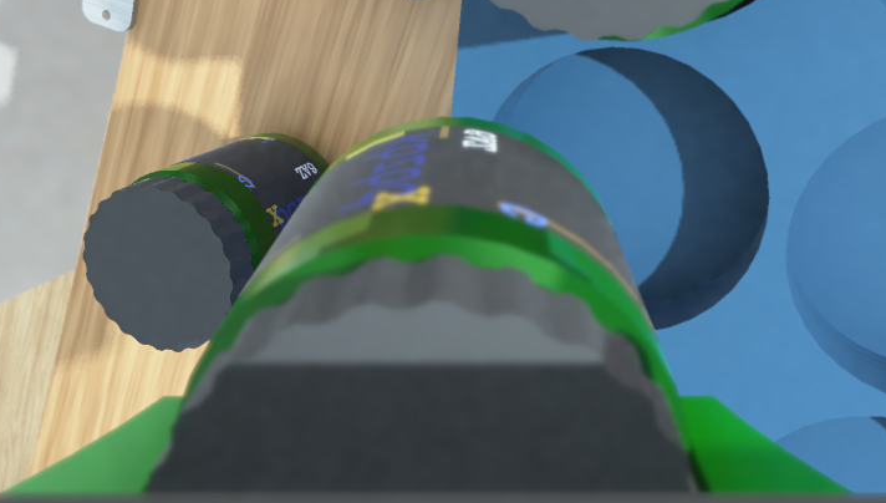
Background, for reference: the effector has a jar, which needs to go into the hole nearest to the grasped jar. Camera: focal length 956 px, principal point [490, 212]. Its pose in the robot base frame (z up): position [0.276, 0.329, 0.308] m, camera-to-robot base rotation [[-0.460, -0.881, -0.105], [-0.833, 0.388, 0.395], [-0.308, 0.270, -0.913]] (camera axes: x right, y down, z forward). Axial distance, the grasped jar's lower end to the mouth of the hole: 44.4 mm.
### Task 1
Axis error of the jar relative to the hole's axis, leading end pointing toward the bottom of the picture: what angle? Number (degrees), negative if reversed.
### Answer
-1
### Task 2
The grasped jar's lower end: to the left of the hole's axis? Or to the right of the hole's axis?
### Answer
Left
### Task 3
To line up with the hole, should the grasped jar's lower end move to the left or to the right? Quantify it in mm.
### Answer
Right, 19.6 mm
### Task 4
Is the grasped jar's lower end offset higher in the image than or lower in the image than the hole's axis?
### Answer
Lower
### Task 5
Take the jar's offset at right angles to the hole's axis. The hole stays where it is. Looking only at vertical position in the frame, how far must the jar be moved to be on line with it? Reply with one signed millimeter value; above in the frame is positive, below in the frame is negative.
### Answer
+4.5 mm
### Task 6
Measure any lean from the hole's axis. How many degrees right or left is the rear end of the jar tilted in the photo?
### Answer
18° right.
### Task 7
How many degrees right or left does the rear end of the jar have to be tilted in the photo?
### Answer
18° left.
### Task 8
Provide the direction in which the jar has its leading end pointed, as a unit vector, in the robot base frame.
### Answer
[0.16, 0.26, -0.95]
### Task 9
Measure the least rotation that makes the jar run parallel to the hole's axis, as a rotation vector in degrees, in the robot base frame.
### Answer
[-15, 9, 0]
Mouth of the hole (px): [616, 195]
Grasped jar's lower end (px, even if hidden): [453, 277]
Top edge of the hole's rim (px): [621, 47]
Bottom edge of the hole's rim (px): [610, 331]
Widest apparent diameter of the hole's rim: 296 px
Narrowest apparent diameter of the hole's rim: 280 px
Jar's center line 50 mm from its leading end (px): [438, 423]
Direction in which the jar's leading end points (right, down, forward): [0.00, -0.29, 0.96]
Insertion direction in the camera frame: [0.31, -0.27, 0.91]
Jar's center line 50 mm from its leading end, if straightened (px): [315, 410]
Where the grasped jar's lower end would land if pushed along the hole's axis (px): [524, 208]
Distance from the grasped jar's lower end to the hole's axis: 20.1 mm
